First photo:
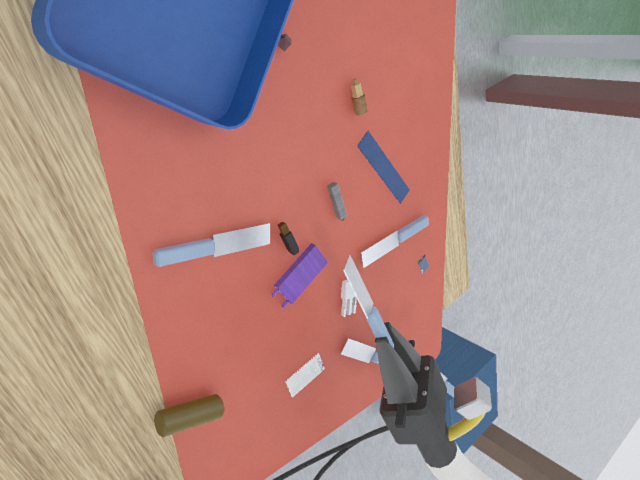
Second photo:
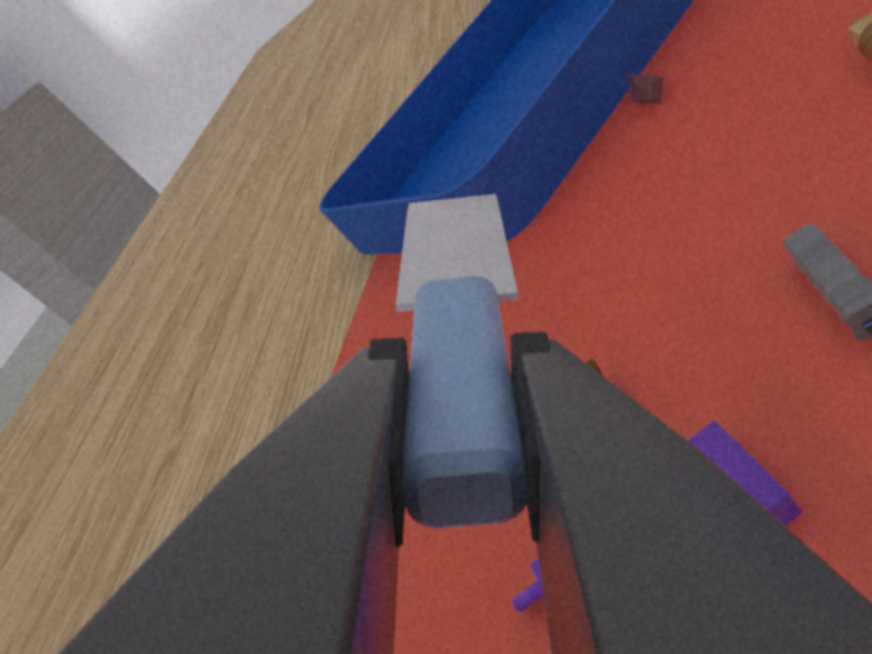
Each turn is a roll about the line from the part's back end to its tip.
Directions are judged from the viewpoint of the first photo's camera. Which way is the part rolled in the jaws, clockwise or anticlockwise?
Clockwise
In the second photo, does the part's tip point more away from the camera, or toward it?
Away
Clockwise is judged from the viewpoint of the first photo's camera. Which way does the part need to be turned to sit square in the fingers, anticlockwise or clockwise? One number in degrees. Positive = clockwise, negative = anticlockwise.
-3
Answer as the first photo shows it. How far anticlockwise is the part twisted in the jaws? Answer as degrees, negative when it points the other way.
-3
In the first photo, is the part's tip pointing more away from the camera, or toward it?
Toward
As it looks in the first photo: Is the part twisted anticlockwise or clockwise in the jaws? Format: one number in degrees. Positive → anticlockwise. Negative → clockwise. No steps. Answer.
-3
